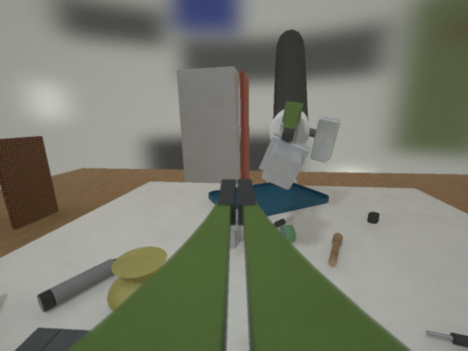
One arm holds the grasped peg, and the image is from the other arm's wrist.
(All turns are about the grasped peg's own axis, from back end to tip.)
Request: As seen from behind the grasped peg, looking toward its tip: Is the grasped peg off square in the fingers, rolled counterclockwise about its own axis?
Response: yes
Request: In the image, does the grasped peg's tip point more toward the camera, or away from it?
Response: toward
